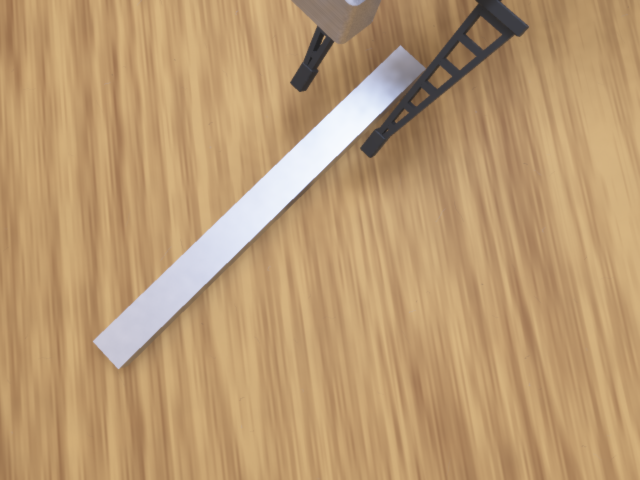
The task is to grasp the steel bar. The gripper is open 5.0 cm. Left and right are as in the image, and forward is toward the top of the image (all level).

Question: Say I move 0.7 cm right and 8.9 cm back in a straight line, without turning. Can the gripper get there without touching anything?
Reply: Yes
